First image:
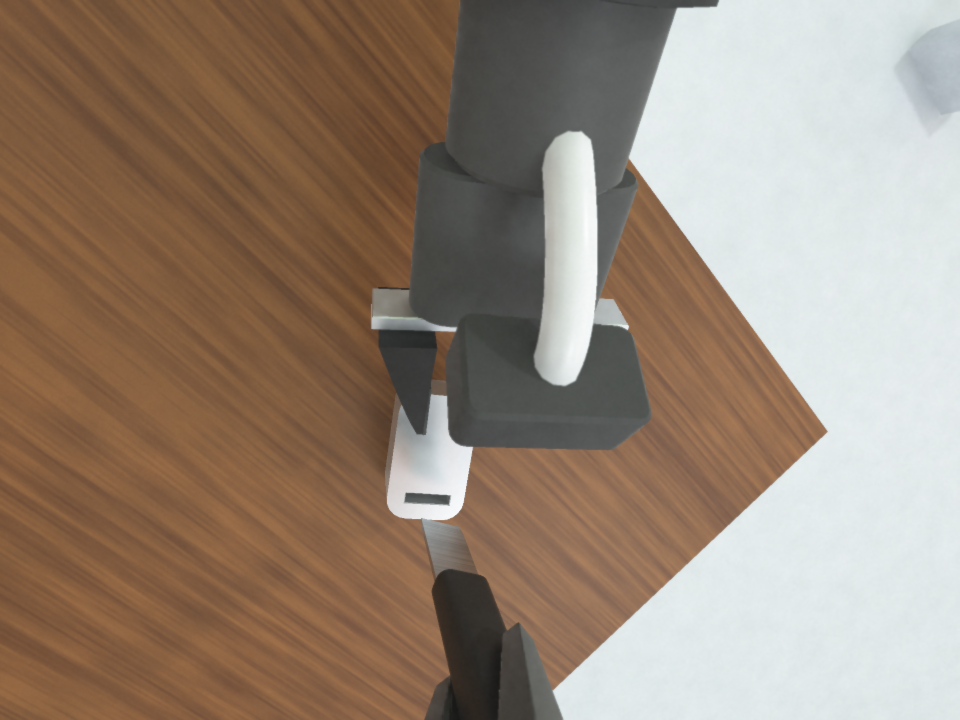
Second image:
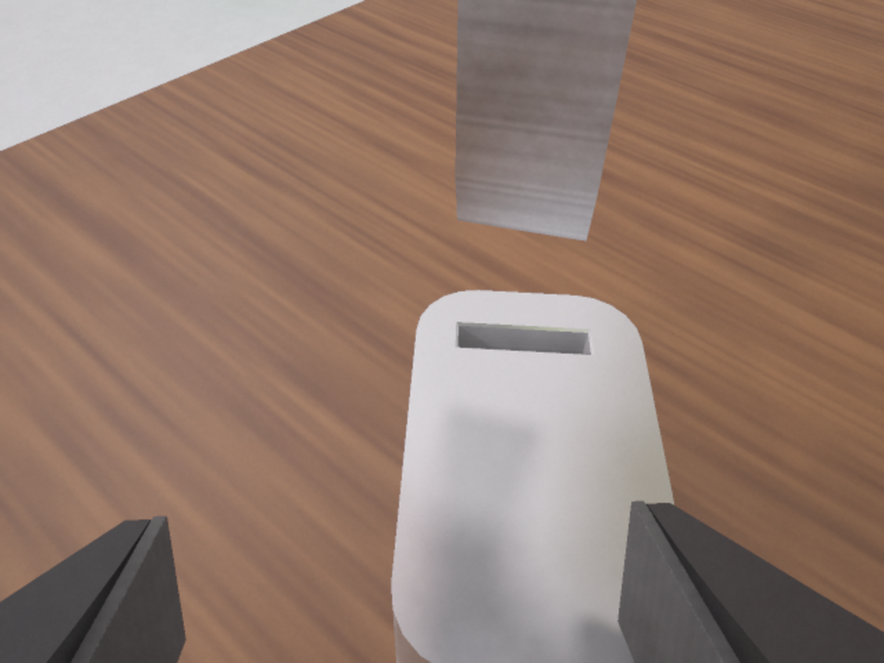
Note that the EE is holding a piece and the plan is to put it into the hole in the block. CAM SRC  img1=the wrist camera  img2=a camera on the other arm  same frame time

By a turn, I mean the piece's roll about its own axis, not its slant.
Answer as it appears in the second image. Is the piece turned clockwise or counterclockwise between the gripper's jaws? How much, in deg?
31.6 deg counterclockwise
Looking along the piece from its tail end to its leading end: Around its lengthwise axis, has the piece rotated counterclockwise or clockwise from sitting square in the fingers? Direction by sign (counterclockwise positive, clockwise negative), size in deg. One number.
31.6
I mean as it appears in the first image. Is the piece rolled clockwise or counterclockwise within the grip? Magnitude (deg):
31.6 deg counterclockwise
